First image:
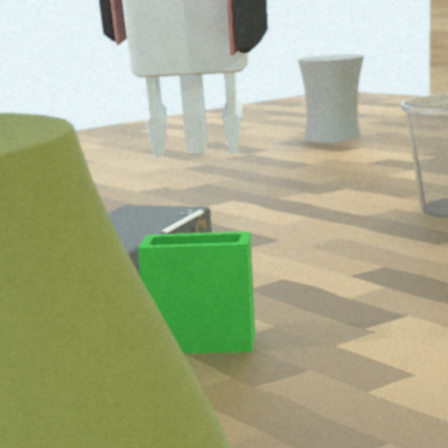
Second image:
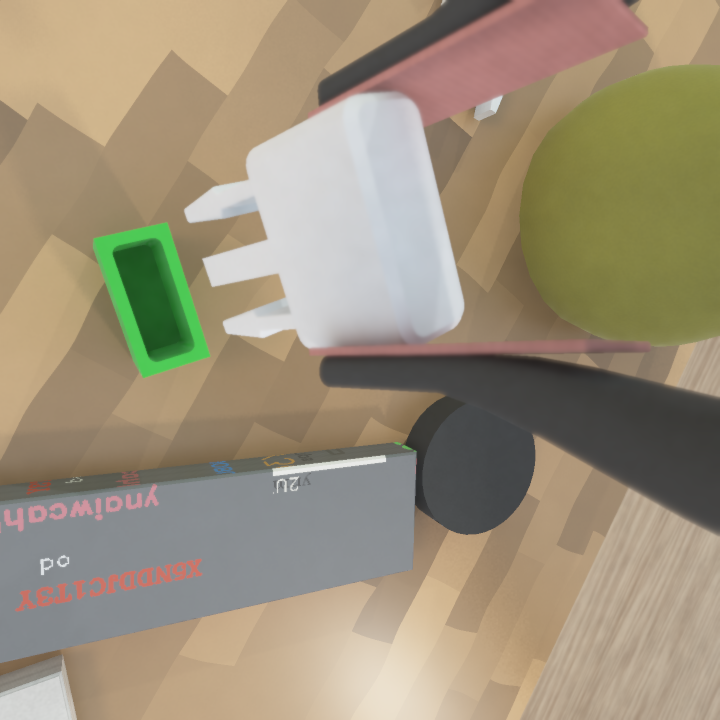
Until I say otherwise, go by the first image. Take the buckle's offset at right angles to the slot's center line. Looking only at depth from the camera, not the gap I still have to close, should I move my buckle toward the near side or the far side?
Toward the far side.
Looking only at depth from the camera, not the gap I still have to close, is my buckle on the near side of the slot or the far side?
It's on the near side.
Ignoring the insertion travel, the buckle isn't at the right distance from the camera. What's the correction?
Move it farther from the camera.
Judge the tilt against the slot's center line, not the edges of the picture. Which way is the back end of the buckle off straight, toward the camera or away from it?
Toward the camera, by 18°.
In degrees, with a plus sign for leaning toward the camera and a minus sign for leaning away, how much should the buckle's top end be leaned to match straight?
-18°
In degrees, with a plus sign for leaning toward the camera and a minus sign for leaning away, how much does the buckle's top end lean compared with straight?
+18°
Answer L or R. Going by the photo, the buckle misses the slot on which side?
R
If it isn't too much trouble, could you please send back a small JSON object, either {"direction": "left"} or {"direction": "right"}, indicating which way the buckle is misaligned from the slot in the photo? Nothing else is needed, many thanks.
{"direction": "right"}
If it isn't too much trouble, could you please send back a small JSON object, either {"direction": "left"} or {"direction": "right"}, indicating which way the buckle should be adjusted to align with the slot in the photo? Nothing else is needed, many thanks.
{"direction": "left"}
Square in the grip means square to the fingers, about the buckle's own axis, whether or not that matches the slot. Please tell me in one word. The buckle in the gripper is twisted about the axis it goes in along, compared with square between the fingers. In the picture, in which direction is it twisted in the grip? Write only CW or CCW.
CCW
